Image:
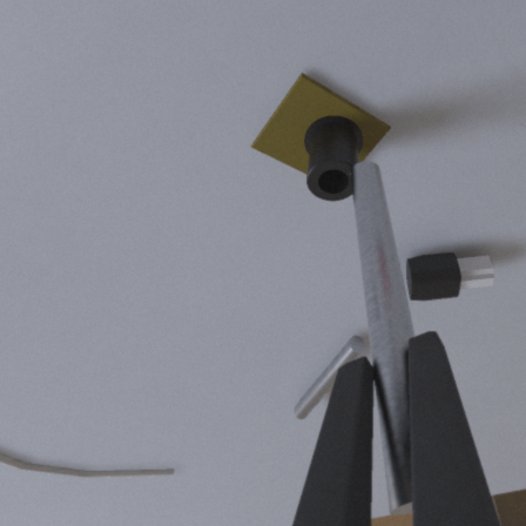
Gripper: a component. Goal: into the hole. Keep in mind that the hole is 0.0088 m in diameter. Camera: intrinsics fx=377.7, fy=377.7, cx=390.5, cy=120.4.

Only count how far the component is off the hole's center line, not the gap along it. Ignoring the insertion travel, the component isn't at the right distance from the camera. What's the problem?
It's too close to the camera.
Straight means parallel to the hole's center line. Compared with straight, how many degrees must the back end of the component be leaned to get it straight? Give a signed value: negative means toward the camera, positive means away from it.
-6°
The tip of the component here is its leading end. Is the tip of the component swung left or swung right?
It's swung left.
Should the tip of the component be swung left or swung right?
It should be swung right.
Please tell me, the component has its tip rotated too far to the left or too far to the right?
Too far to the left.
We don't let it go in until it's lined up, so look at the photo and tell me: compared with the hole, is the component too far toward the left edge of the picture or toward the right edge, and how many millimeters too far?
Toward the right edge, 9.0 mm
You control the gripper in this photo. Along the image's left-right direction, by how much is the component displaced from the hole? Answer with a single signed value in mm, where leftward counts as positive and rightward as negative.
-9.0 mm
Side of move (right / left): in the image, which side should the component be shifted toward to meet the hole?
Left
